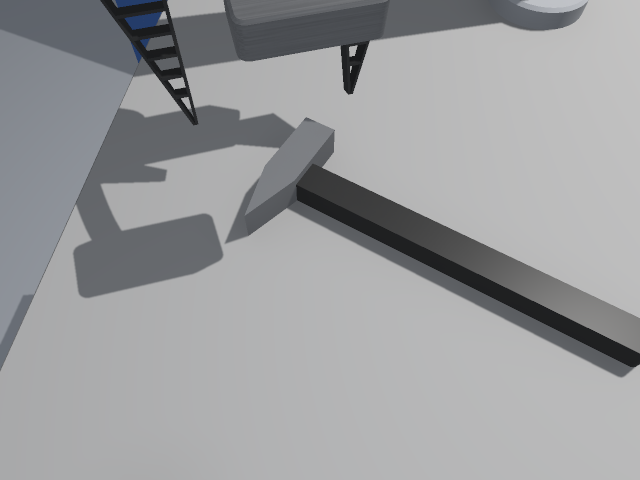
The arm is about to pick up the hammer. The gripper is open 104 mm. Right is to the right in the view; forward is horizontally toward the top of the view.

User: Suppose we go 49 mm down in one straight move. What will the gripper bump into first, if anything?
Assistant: The table
